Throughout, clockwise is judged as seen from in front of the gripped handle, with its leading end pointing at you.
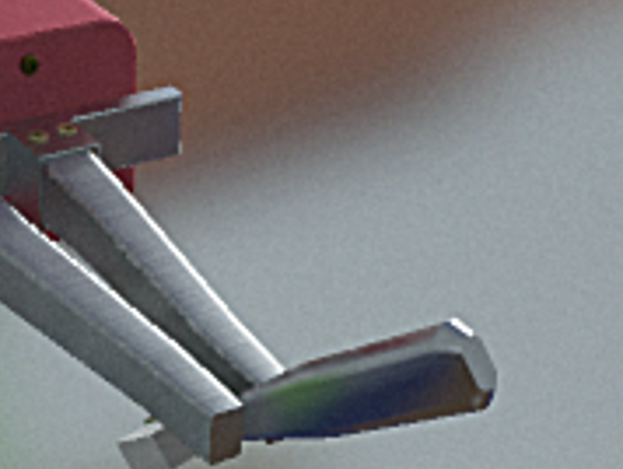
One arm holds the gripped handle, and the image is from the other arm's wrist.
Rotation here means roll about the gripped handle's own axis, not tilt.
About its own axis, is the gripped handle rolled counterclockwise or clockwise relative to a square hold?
Counterclockwise
